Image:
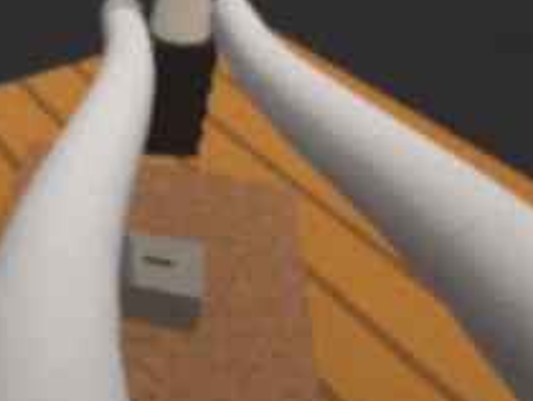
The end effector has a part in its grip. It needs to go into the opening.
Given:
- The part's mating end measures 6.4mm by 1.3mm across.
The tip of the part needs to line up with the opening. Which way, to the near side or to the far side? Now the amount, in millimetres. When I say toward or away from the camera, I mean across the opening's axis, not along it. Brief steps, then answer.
Tip at (158, 155), opening at (157, 261)
Gap along the axis ≈ 28.0 mm
Pushed straight in, it lands at (143, 256)
Its miss has a component of 1.4 px to the far side
Scale that way ≈ 3.57 px/mm
Offset = 1.4 / 3.57 = 0.4 mm
=> 0.4 mm to the near side
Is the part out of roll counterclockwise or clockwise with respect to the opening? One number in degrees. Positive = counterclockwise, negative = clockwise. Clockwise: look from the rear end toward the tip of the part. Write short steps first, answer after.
Across its tip, its midline runs from (148, 154) to (168, 155)
Matched to the opening, that would run from (148, 153) to (168, 157)
So it's rolled about 11° counterclockwise
=> 11
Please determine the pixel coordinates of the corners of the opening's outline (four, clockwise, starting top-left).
(143, 255), (173, 261), (172, 267), (142, 261)
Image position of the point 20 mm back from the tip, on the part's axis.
(172, 71)
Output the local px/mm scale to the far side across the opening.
3.6
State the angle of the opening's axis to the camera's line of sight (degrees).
43
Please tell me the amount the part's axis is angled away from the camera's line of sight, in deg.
51
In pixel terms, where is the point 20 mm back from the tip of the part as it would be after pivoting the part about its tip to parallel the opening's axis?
(170, 70)
